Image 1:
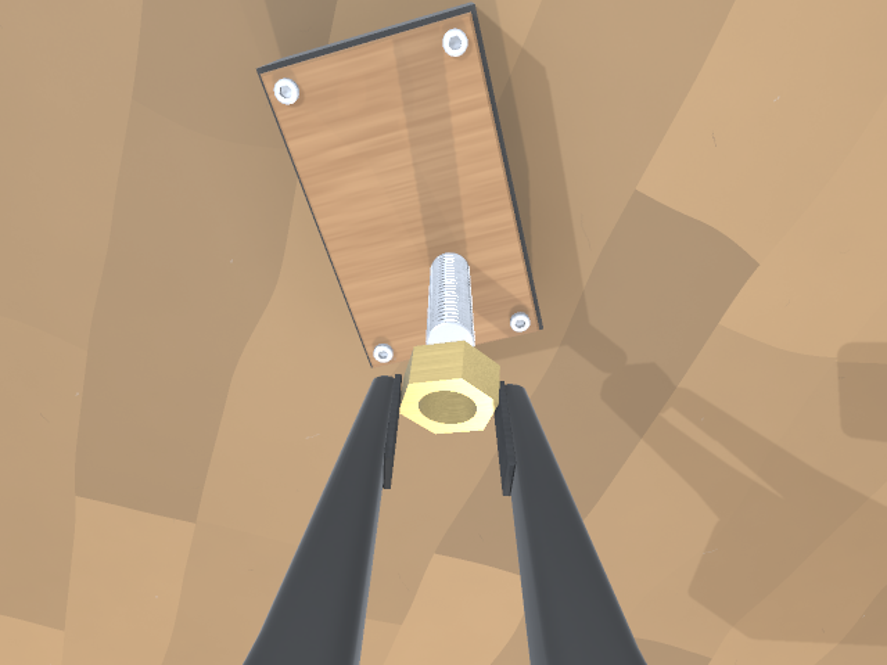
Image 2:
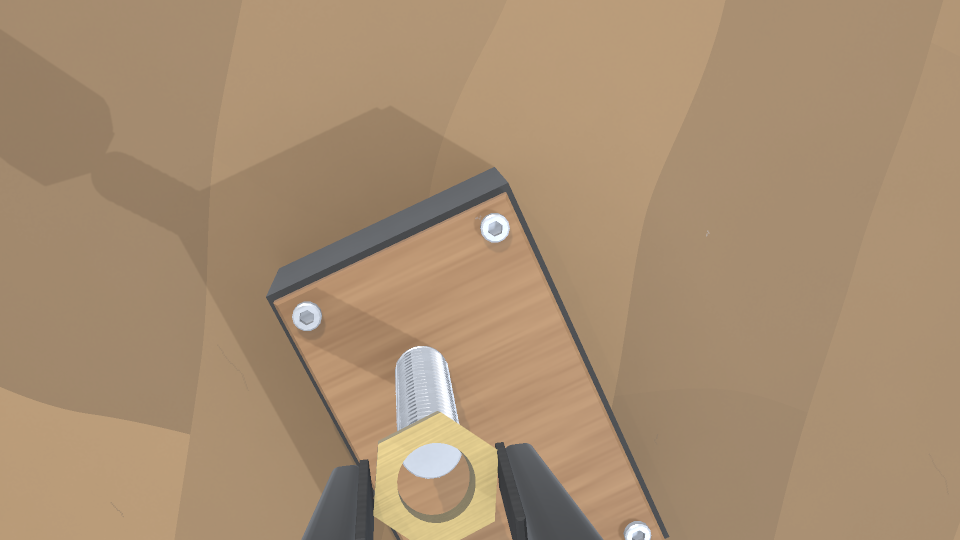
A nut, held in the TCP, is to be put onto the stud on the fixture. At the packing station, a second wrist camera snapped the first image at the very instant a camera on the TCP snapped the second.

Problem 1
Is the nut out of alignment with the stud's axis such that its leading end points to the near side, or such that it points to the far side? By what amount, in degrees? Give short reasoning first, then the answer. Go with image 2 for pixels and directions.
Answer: Leading end at (432, 477)
10 mm back along its center line: (436, 482)
If it were straight, that would be at (435, 504)
The difference has a component of 19.6 px to the near side
At about 5.78 px/mm, that's 19.6 / 5.78 = 3.4 mm
Its tail end leans asin(3.4 / 10) = 20° that way, so its leading end points to the far side
Answer: 20° to the far side
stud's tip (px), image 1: (450, 343)
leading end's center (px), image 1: (451, 369)
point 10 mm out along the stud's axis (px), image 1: (450, 366)
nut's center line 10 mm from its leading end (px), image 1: (447, 407)
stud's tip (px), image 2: (430, 449)
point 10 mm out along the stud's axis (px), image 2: (433, 473)
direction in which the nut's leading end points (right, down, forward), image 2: [-0.10, 0.12, 0.99]
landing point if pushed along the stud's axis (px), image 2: (429, 449)
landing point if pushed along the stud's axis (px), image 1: (450, 343)
